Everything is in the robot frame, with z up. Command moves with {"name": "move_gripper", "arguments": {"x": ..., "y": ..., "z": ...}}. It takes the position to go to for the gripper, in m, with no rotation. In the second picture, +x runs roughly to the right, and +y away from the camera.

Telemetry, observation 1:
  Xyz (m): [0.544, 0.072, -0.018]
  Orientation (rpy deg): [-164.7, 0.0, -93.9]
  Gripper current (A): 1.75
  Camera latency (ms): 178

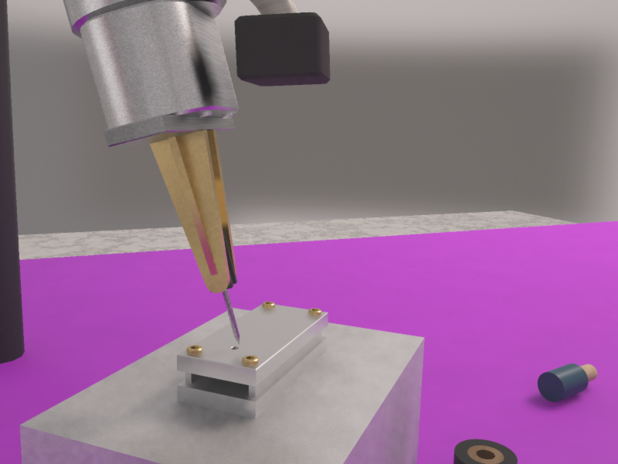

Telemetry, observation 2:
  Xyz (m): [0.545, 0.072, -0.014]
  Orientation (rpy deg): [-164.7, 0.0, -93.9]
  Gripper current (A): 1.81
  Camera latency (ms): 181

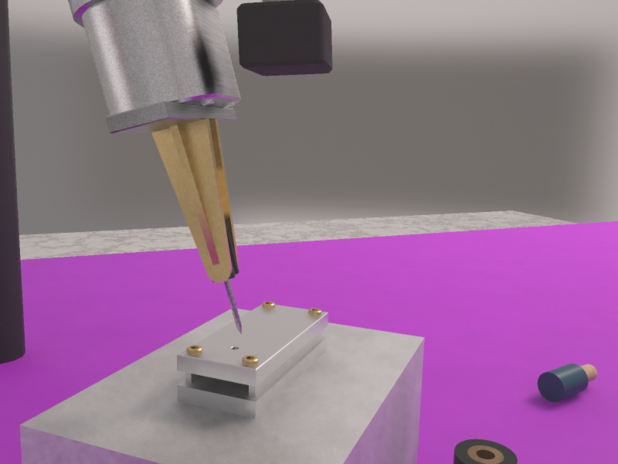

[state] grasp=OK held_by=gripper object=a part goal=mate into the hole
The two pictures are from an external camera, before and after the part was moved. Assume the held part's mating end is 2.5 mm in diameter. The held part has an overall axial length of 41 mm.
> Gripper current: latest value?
1.81 A

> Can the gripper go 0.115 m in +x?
{"name": "move_gripper", "arguments": {"x": 0.660, "y": 0.072, "z": -0.014}}

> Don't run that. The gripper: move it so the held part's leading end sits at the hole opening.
{"name": "move_gripper", "arguments": {"x": 0.542, "y": 0.075, "z": -0.021}}
